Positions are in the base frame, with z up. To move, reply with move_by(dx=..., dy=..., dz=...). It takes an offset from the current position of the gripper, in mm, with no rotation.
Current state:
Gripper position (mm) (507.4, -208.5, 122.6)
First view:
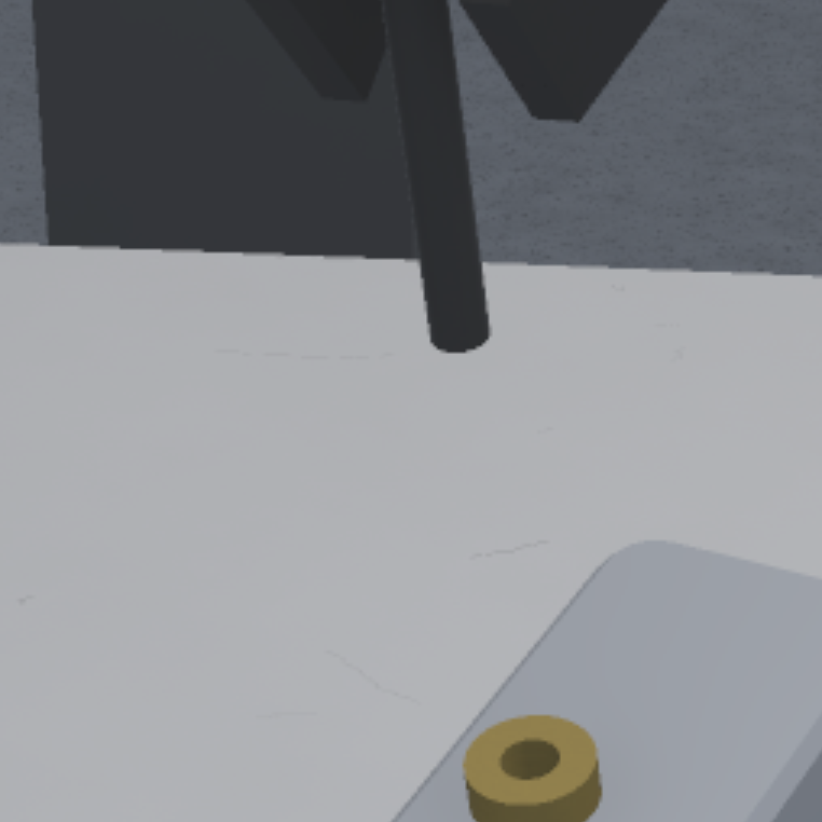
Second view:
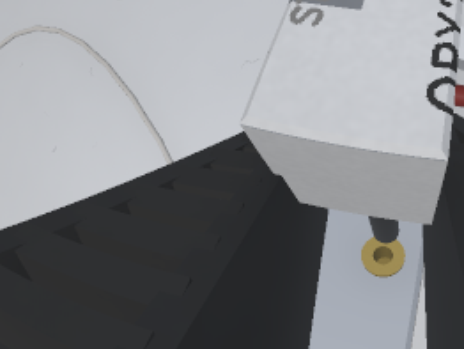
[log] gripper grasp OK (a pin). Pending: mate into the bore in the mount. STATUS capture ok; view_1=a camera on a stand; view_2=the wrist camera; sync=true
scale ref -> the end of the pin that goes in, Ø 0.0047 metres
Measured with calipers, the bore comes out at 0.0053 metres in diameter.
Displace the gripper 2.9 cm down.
move_by(dx=0.0, dy=0.0, dz=-29.0)
